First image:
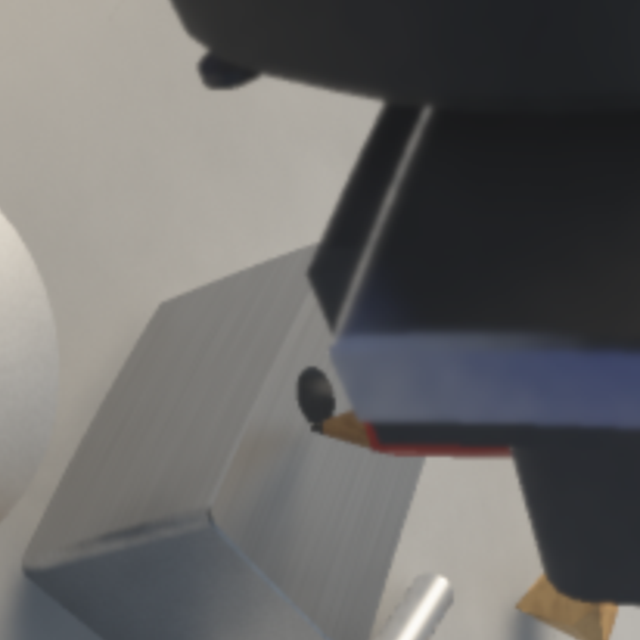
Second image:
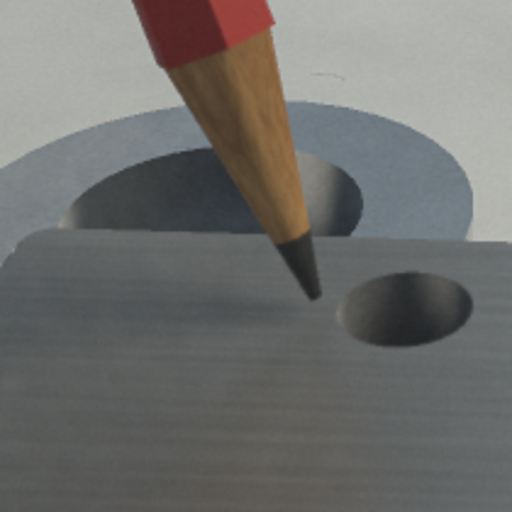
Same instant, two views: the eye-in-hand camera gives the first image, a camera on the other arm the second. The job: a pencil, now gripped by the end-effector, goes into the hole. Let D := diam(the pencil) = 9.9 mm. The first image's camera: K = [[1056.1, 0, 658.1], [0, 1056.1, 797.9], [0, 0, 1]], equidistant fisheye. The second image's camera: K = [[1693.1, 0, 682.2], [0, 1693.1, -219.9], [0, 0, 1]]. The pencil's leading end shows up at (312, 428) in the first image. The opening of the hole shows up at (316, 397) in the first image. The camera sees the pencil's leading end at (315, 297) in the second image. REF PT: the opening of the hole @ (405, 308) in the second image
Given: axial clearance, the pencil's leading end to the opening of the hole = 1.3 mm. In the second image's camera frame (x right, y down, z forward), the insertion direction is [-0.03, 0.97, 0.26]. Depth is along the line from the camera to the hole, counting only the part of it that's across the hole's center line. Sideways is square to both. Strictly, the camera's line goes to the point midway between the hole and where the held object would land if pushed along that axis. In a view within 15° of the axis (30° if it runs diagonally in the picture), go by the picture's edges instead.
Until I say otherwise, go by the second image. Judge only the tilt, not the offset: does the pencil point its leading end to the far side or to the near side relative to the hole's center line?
near side
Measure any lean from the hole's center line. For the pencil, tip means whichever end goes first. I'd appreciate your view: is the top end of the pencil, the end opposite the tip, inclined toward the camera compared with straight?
No
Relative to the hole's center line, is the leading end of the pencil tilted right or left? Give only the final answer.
right
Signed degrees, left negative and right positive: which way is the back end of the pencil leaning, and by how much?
-19°
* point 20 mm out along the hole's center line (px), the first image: (418, 370)
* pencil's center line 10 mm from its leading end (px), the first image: (346, 427)
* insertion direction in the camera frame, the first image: [-0.94, 0.03, 0.34]
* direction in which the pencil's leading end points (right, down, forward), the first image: [-0.77, -0.24, 0.59]
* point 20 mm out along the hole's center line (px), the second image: (400, 73)
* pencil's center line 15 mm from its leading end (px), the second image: (246, 120)
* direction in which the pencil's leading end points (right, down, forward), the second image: [0.34, 0.94, 0.08]
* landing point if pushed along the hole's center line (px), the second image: (316, 312)
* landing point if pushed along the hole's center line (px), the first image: (306, 430)
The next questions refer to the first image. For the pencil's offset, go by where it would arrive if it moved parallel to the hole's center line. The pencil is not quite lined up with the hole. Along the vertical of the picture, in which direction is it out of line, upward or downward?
Downward
